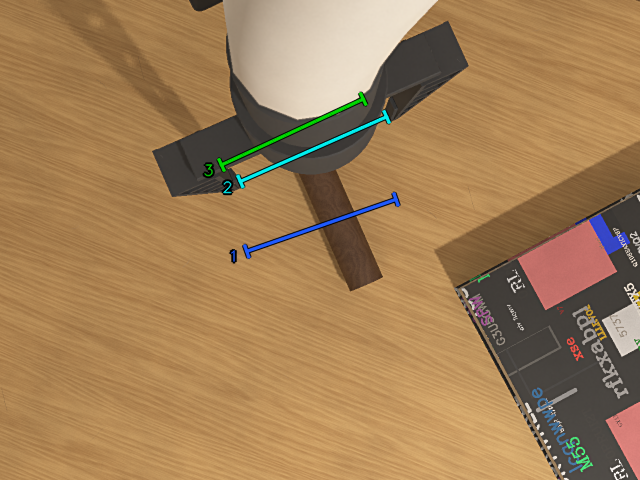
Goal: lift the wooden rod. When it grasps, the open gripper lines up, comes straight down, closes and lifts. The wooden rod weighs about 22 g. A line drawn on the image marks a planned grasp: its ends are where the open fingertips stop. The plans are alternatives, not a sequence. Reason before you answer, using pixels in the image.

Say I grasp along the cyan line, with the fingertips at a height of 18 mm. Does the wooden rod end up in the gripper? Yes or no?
Open fingertips: (240, 181) and (386, 116)
Way in: clear.
The fingers overlap it by 4 mm from their tips.
They meet a corner or a slope.
That's too steep for friction to hold.
Answer: No

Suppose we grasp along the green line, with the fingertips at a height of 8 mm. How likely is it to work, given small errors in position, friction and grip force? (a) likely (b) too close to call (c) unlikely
Open fingertips: (221, 164) and (363, 99)
Way in: clear.
Between the pads: nothing. They close 5 mm to the side of it.
Answer: c
